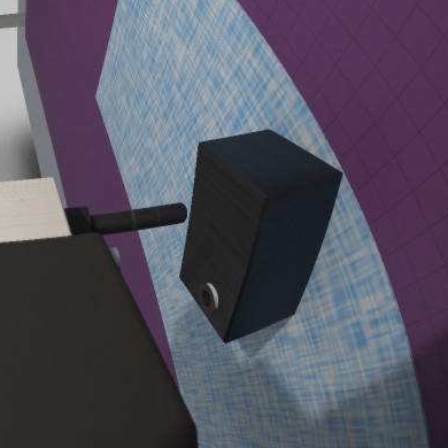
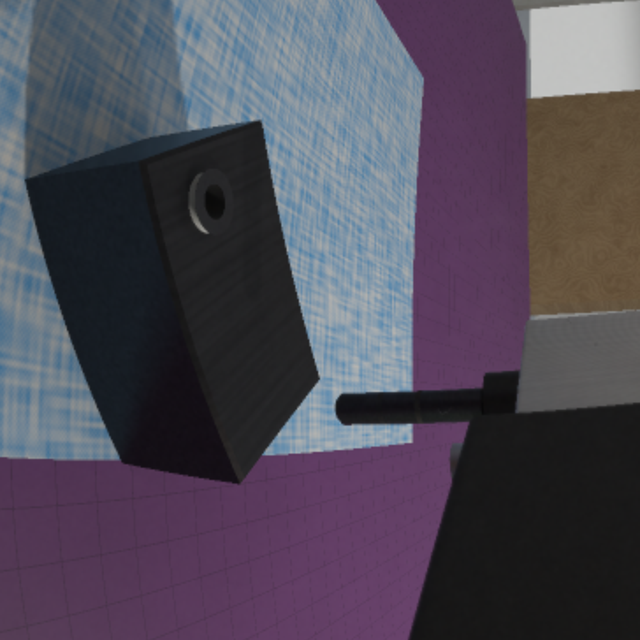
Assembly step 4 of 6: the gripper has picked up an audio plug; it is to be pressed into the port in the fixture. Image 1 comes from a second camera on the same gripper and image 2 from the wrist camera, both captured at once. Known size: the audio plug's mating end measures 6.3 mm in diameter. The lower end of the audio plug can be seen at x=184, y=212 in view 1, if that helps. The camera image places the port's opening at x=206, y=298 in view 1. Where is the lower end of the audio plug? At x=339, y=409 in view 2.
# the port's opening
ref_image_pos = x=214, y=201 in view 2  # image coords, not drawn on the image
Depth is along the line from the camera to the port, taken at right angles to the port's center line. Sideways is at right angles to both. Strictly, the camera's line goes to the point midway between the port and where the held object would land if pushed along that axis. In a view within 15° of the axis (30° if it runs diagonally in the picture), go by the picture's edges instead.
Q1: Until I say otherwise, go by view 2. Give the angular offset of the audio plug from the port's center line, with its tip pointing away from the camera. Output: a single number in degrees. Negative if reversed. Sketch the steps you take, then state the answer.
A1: If it were straight, the audio plug would be seen about 63° from end-on
It's seen about 67° from end-on
Its back end leans 67 - 63 = 4° away from the camera, so its tip points towards the camera
So: -4
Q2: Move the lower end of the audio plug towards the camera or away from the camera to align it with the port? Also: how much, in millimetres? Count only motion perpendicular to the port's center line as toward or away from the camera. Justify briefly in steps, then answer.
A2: View 2: tip at x=339, y=409, port at x=214, y=201
View 1: tip at x=184, y=212, port at x=206, y=298
Let g be the gap along the axis, d the offset away from view 2's camera, and s the offset downward in view 2
s ≈ 39.3 mm
In view 2 it looks 18.6 mm out along the axis: 0.79 g + 0.59 d - 0.12 s = 18.6
In view 1 it looks -27.0 mm across the axis (down is positive): -0.97 d - 0.25 s = -27.0
Solving: g = 16.3 mm, d = 17.7 mm
So: towards, 17.7 mm
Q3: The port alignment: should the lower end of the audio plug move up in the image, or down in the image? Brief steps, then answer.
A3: Tip at x=339, y=409, port at x=214, y=201
Gap along the axis ≈ 16.3 mm
Pushed straight in, it lands at x=270, y=405
Its miss has a component of 204.5 px down in the image
Scale that way ≈ 5.2 px/mm
Offset = 204.5 / 5.2 = 39.3 mm
So: up
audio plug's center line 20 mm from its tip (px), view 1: x=121, y=221
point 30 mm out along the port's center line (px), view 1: x=132, y=319
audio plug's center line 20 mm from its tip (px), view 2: x=436, y=406
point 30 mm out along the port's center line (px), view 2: x=356, y=189
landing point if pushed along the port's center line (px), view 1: x=228, y=201
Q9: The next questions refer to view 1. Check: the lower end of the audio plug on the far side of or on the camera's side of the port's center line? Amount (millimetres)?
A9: camera's side, 30.6 mm
